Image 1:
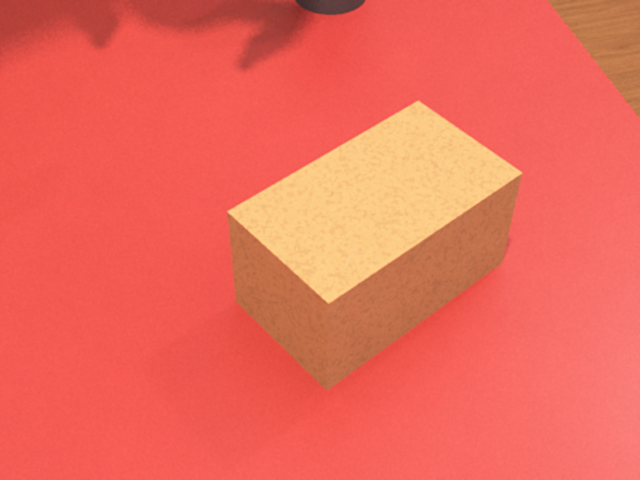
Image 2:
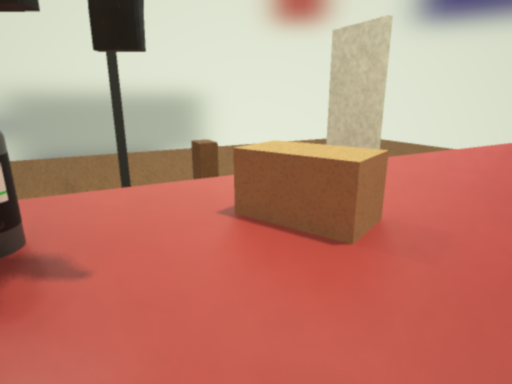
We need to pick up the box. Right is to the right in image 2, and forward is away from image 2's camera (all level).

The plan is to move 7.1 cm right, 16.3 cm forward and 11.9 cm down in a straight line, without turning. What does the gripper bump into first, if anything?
The box
